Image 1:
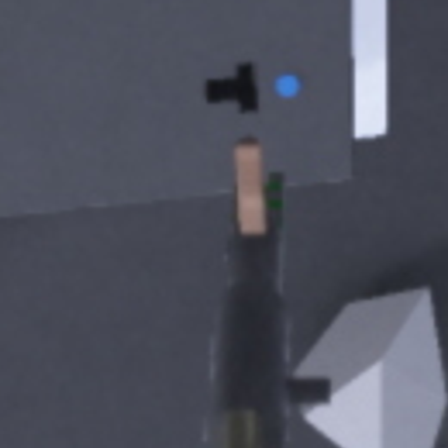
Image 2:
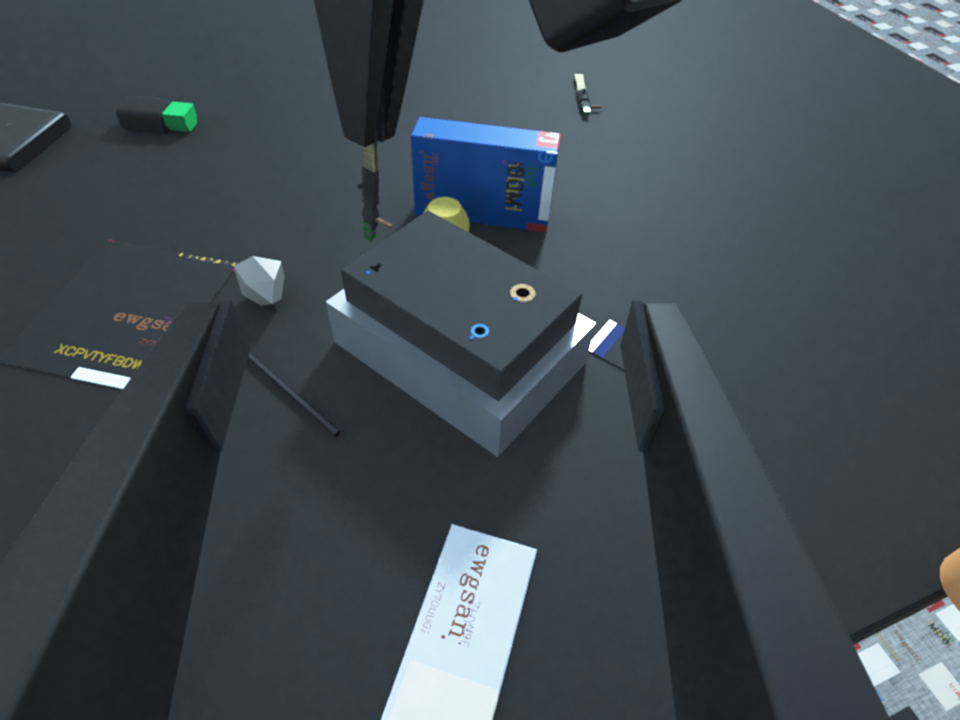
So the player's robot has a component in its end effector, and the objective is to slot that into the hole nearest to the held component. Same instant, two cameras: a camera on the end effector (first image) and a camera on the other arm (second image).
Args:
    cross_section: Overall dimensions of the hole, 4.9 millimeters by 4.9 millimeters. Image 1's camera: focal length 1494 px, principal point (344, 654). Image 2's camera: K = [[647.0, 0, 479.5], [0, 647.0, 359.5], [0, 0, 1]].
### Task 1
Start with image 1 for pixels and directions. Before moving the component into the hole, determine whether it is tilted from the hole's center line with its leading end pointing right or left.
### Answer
right

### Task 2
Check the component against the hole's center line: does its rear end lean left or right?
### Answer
left

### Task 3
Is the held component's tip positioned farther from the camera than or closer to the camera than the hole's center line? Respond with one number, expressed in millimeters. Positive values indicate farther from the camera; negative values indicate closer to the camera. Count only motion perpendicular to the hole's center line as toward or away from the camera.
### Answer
1.0

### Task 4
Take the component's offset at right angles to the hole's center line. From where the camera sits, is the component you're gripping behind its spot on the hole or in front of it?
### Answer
Behind

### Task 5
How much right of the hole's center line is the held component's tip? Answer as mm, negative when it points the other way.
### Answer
0.4

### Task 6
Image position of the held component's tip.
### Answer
(260, 192)

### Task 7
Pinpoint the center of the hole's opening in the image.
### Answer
(231, 89)

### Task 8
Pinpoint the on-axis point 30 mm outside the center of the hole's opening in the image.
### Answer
(275, 276)

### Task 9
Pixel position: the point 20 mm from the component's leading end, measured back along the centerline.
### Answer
(251, 344)

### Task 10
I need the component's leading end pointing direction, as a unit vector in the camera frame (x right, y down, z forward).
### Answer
[0.00, -0.79, 0.62]

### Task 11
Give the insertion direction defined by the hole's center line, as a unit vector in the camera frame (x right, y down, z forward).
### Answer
[-0.17, -0.74, 0.65]

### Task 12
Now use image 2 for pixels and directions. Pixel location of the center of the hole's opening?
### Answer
(376, 267)

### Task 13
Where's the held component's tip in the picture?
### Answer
(371, 238)

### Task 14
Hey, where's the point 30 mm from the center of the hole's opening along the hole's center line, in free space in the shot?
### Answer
(370, 211)

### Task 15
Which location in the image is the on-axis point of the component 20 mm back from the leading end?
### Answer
(370, 194)

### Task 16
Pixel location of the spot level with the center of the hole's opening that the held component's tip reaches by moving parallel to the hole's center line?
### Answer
(374, 266)

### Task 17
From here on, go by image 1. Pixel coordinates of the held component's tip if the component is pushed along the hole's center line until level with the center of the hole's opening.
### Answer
(237, 98)
